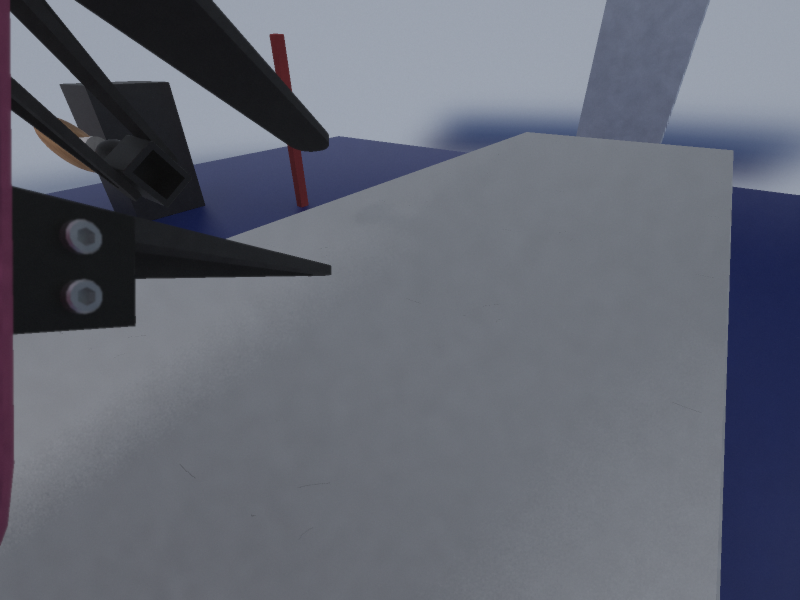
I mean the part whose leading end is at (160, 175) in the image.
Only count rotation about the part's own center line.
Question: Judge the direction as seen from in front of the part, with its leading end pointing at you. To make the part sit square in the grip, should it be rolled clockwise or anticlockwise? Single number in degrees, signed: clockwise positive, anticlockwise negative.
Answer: +5
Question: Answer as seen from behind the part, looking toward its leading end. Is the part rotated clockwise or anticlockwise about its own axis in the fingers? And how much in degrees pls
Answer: Clockwise, 5 degrees
